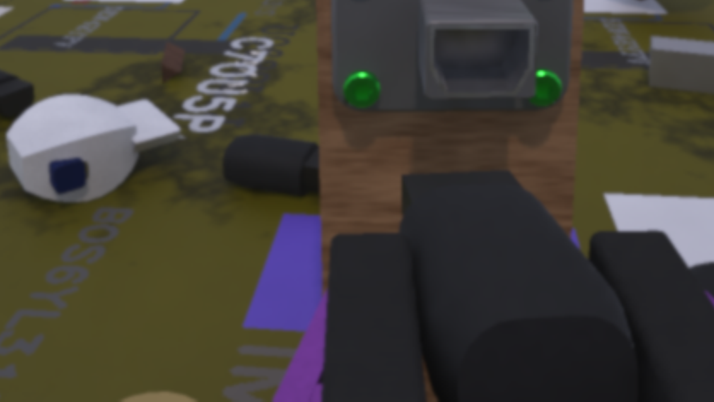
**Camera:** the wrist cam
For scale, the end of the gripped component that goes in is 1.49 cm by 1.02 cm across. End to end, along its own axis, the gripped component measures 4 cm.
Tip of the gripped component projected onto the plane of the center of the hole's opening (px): (437, 128)
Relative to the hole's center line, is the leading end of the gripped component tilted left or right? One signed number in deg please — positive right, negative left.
-7
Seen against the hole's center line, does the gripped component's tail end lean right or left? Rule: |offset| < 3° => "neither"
Right
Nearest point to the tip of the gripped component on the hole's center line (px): (509, 126)
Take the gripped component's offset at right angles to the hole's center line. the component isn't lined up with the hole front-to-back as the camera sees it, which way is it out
back, away from the camera
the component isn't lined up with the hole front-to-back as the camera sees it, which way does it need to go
forward, toward the camera
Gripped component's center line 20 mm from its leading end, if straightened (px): (477, 306)
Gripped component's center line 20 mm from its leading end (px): (491, 277)
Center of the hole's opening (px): (481, 60)
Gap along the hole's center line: 24.4 mm
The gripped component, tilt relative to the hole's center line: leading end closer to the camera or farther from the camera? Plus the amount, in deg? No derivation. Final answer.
8° farther
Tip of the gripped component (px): (455, 208)
